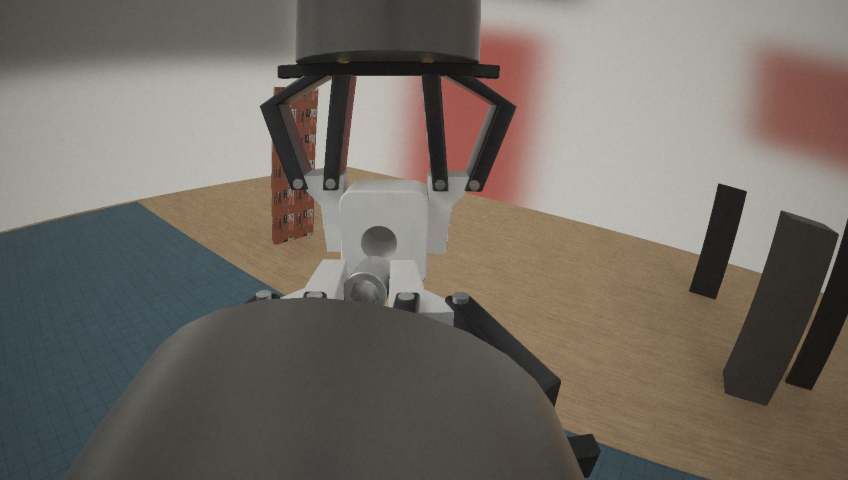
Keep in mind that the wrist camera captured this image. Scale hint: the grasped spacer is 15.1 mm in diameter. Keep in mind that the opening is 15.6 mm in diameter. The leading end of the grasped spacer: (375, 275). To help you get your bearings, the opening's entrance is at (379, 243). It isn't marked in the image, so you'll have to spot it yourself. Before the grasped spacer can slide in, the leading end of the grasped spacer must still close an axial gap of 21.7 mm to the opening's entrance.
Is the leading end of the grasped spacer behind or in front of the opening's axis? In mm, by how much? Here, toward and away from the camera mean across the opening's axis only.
behind, 5.3 mm
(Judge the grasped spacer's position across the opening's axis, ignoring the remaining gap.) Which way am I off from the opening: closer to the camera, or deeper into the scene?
Deeper into the scene.
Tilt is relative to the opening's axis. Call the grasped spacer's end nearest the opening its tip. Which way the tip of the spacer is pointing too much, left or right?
It points too much to the right.
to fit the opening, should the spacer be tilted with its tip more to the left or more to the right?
left
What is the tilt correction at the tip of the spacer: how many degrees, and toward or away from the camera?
5° toward the camera
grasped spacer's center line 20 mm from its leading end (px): (365, 291)
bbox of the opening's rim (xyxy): [361, 225, 397, 260]
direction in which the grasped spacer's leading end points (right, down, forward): [0.05, -0.18, 0.98]
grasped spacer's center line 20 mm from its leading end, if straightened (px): (370, 297)
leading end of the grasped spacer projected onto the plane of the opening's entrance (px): (379, 255)
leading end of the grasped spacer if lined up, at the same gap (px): (374, 261)
